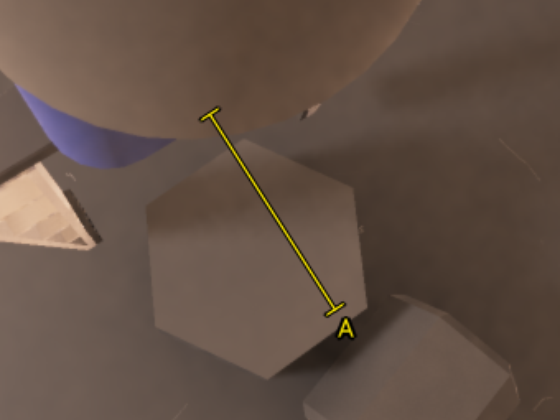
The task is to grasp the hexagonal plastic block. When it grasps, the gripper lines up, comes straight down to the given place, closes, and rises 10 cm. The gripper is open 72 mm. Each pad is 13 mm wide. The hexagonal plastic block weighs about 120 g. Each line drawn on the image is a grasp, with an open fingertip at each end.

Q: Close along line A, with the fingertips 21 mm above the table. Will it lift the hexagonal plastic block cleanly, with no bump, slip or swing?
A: No.
